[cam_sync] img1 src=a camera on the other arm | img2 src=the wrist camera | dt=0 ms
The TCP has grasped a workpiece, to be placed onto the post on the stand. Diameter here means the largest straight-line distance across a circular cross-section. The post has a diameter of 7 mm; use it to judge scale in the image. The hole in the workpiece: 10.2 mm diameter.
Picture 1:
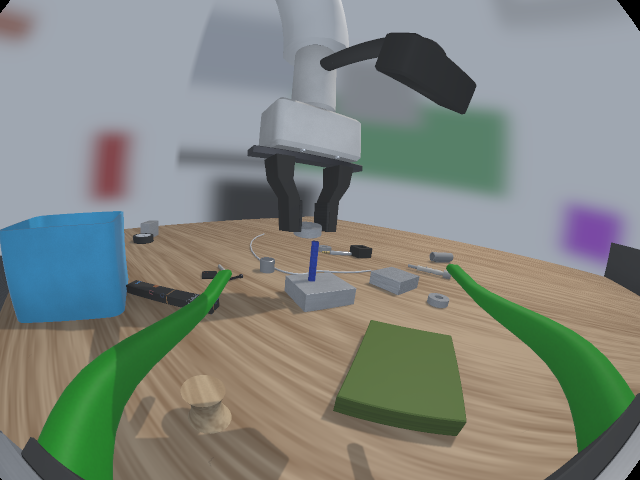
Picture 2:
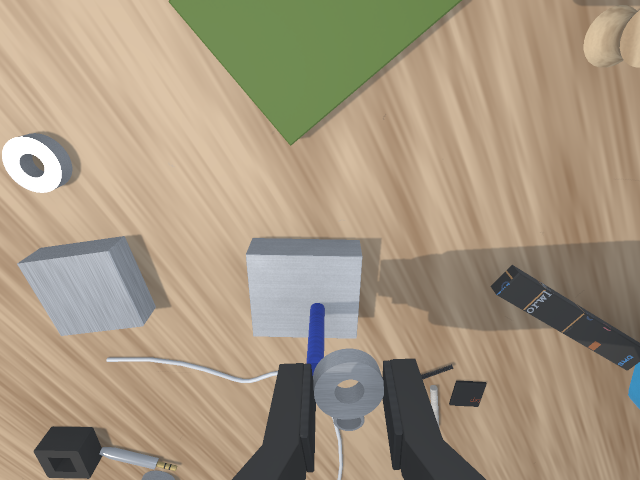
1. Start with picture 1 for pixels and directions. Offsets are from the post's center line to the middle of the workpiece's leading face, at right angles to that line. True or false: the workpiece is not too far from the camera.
True
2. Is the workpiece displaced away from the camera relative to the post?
No
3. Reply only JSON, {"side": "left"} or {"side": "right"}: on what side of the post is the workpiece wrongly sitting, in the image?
{"side": "left"}
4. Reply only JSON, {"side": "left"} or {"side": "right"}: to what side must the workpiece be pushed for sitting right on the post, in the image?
{"side": "right"}
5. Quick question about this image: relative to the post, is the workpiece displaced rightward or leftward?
It's displaced leftward.
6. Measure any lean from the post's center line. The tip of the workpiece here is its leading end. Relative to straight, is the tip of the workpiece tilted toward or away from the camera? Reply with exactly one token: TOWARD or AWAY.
AWAY
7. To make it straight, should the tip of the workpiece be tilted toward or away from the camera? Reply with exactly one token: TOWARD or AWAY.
TOWARD
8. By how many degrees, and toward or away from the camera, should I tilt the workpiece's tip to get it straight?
9 degrees, toward the camera.
